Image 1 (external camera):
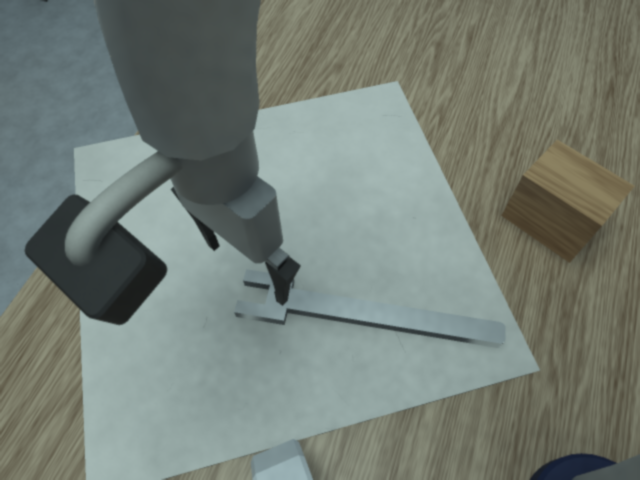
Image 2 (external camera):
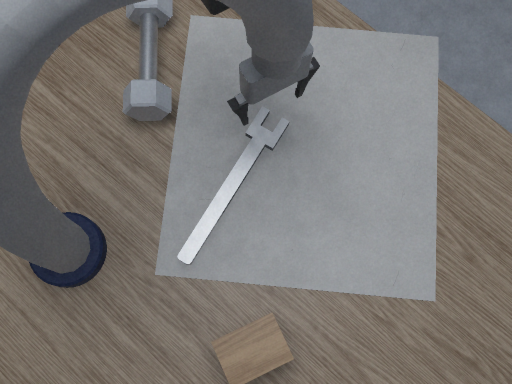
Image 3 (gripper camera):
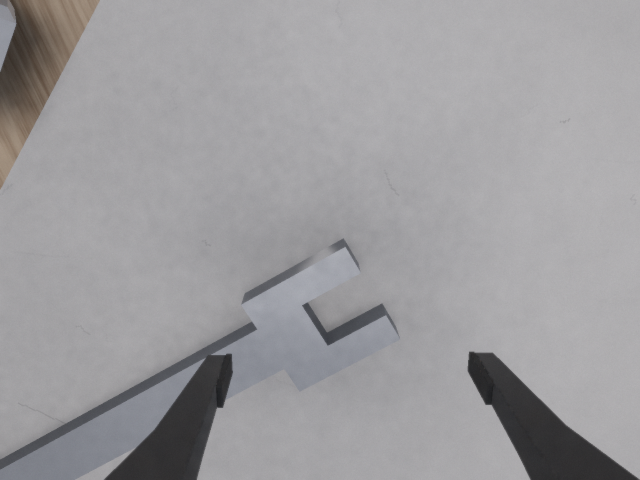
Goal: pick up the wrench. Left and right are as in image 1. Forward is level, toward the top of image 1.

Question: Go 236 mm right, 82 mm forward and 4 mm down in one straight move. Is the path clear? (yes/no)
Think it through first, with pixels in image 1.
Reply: Path of the gripper's tip: [247, 273] to [524, 188]
Height above the table: 50 mm to 46 mm
After 240 mm, a finger hits the block at [569, 204].
Answer: no
